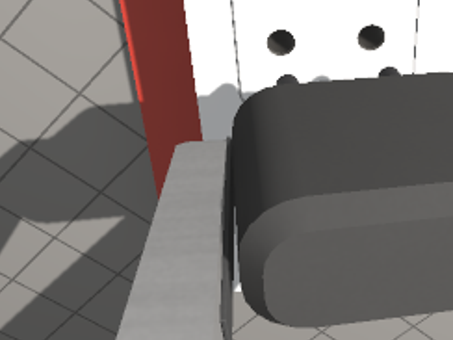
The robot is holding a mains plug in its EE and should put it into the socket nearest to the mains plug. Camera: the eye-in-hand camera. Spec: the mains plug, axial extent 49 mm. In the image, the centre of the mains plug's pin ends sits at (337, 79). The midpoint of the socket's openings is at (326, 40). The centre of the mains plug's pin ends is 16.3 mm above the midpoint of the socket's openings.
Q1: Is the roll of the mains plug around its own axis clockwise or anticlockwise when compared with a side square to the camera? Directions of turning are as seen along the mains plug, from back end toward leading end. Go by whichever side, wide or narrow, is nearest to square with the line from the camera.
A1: Clockwise
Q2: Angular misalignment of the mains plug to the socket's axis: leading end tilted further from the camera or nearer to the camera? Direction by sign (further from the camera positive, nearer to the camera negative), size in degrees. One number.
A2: 1.5
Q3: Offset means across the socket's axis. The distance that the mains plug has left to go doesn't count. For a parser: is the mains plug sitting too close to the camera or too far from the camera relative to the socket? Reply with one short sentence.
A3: It is too far from the camera.
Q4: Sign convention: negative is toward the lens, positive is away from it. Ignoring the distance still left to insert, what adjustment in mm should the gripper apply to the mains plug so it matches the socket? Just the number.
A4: -0.9
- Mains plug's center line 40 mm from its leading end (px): (398, 215)
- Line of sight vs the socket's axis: 24.5 deg
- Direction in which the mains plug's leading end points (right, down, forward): [-0.13, -0.44, 0.89]
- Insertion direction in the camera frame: [-0.07, -0.48, 0.87]
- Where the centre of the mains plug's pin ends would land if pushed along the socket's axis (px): (328, 44)
